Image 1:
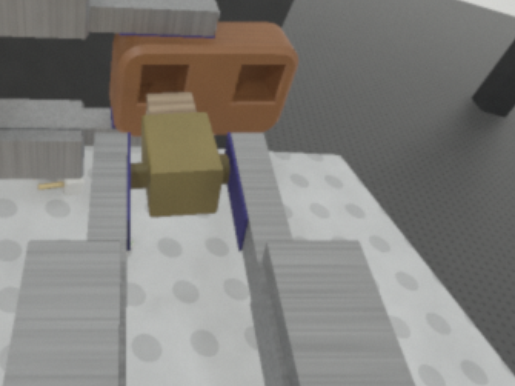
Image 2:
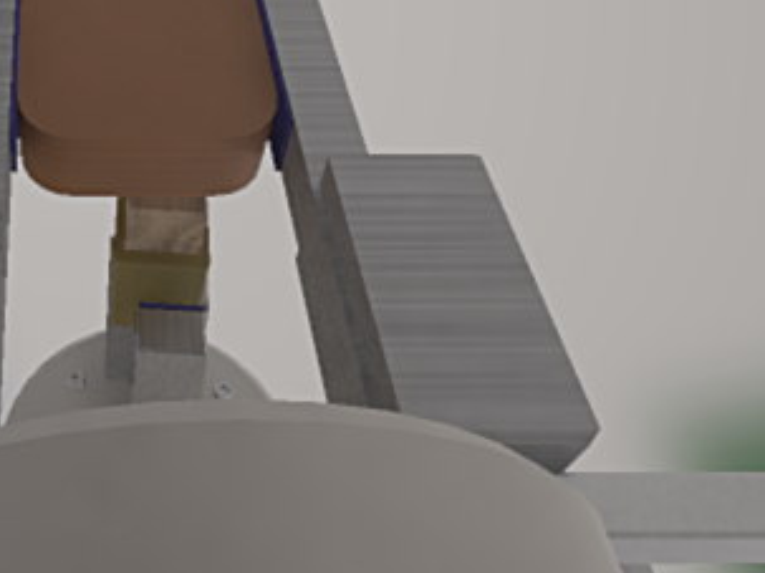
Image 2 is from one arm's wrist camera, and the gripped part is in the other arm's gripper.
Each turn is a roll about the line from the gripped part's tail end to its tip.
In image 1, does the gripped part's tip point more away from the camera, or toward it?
Away
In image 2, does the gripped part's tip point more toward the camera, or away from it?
Toward
